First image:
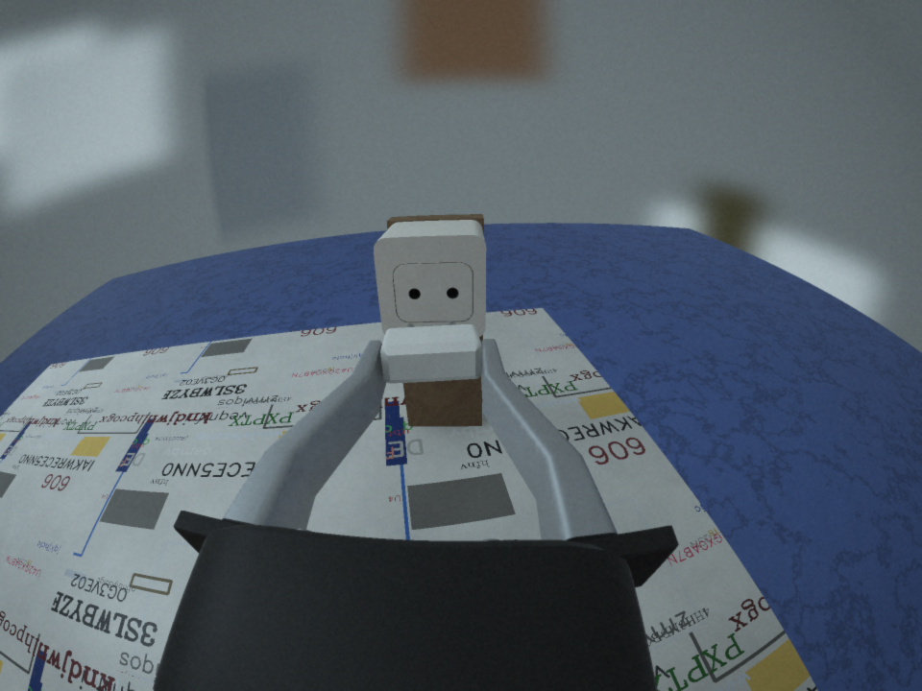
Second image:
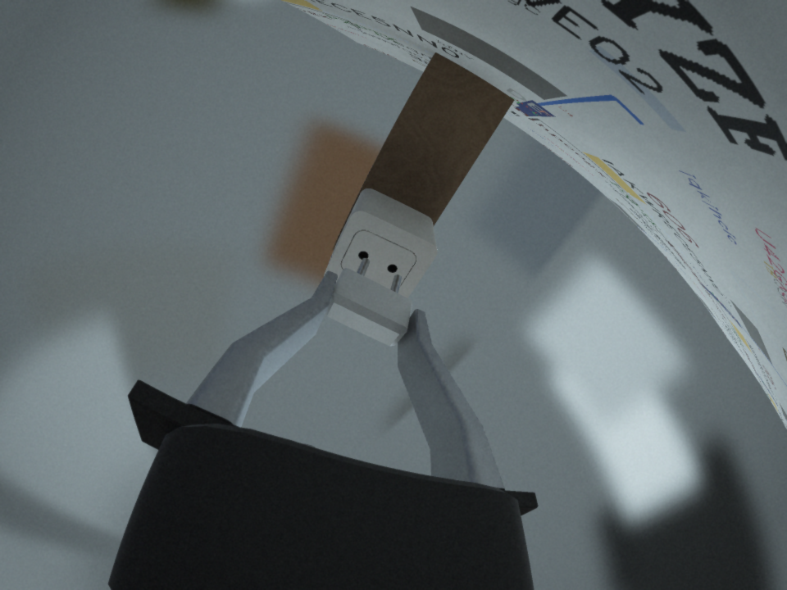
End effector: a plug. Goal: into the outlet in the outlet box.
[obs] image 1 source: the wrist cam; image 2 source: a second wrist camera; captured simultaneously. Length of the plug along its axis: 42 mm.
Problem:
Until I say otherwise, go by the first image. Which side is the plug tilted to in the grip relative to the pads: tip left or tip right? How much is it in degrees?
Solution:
left, 5 deg
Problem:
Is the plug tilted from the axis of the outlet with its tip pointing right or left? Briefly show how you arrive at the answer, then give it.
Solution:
Tip at x=431, y=326
30 mm back along its center line: x=431, y=352
If it were straight, that would be at x=425, y=360
The difference has a component of 5.1 px right
At about 2.59 px/mm, that's 5.1 / 2.59 = 2.0 mm
Its rear end leans asin(2.0 / 30) = 4° that way, so its tip points left
=> left
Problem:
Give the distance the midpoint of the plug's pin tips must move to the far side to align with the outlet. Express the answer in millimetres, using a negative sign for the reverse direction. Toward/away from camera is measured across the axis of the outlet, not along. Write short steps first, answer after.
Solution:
The first image: tip at x=431, y=326, outlet at x=433, y=293
The second image: tip at x=382, y=269, outlet at x=378, y=262
Let g be the gap along the axis, d the offset away from the first image's camera, and s the offset to the right in the first image
s ≈ 1.8 mm
In the first image it looks 15.0 mm out along the axis: 0.37 g + 0.93 d - 0.01 s = 15.0
In the second image it looks 3.4 mm out along the axis: 0.52 g - 0.73 d - 0.44 s = 3.4
Solving: g = 19.7 mm, d = 8.3 mm
=> -8.3
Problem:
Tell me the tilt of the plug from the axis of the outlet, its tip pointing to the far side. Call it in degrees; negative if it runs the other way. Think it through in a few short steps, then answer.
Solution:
If it were straight, the plug would be seen about 27° from end-on
It's seen about 20° from end-on
Its rear end leans 27 - 20 = 7° to the near side, so its tip points to the far side
=> 7
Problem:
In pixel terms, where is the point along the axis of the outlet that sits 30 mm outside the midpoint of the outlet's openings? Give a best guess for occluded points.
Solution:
x=428, y=319
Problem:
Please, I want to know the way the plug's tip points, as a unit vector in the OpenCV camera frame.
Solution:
[-0.08, -0.38, 0.92]
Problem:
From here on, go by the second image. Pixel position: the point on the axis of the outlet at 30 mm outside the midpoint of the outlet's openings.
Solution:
x=373, y=291
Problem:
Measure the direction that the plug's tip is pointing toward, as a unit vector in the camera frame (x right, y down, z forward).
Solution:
[0.17, -0.64, 0.75]
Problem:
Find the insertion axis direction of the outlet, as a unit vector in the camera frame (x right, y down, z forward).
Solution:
[0.04, -0.60, 0.80]
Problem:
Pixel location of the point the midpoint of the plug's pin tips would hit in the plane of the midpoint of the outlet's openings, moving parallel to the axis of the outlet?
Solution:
x=384, y=251
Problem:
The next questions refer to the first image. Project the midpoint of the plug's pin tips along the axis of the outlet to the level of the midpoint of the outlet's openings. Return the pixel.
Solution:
x=434, y=309
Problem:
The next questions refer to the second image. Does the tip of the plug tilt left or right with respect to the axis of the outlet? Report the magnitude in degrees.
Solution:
right, 7 deg
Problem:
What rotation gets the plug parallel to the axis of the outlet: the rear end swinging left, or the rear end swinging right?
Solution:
right
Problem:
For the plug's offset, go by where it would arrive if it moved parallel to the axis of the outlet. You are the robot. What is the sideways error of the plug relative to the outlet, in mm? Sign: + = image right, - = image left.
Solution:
+2.8 mm
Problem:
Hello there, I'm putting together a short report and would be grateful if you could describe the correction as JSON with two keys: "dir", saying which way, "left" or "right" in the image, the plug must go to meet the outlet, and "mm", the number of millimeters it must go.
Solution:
{"dir": "left", "mm": 2.8}
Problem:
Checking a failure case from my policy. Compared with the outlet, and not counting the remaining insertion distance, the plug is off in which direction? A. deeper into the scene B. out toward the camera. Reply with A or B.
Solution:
B
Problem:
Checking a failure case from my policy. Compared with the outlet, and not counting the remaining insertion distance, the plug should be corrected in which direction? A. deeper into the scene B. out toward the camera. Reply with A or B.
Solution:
A
